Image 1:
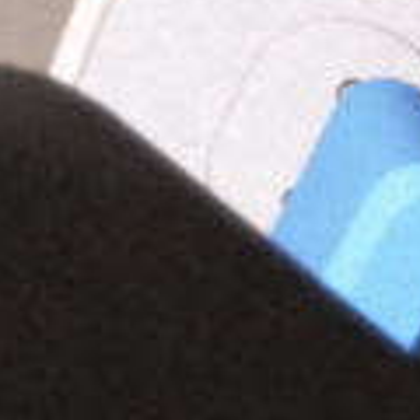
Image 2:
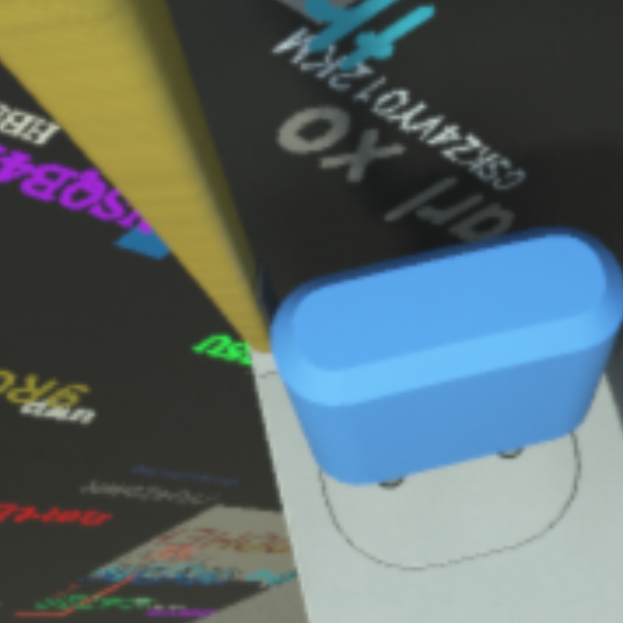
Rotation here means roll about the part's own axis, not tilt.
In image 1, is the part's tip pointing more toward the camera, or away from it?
Away
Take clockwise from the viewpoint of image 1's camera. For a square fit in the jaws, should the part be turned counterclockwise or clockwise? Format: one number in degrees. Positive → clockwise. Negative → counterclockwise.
15
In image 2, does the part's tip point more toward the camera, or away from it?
Away
